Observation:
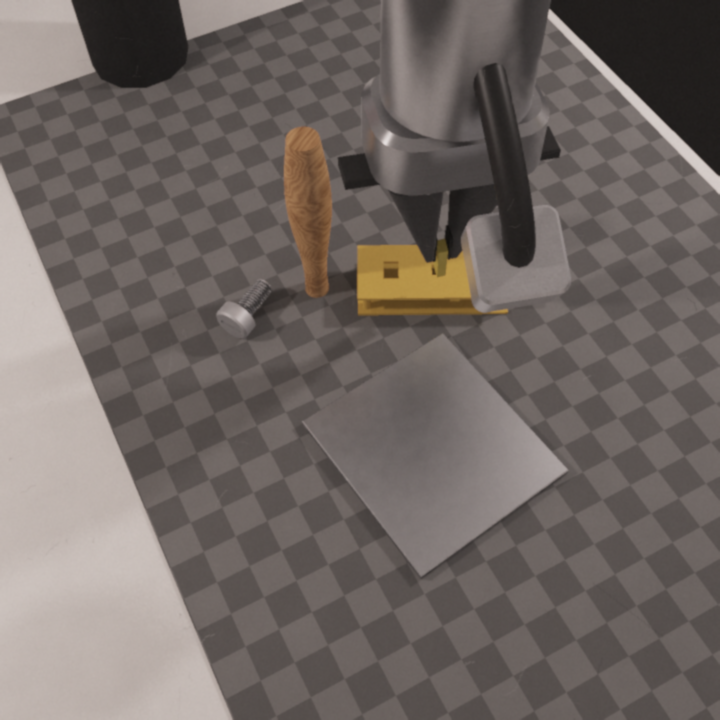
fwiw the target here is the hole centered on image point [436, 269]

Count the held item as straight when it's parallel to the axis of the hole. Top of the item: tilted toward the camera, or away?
Toward

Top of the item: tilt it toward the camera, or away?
Away

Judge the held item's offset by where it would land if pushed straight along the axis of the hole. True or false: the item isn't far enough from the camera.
True

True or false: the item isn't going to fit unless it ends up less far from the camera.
False

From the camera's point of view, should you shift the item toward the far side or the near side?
The far side

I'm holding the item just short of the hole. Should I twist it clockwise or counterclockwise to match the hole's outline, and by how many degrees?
Clockwise, 12 degrees.

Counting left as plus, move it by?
2.2 mm

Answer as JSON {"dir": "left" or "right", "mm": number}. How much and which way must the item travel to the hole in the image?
{"dir": "left", "mm": 2.2}
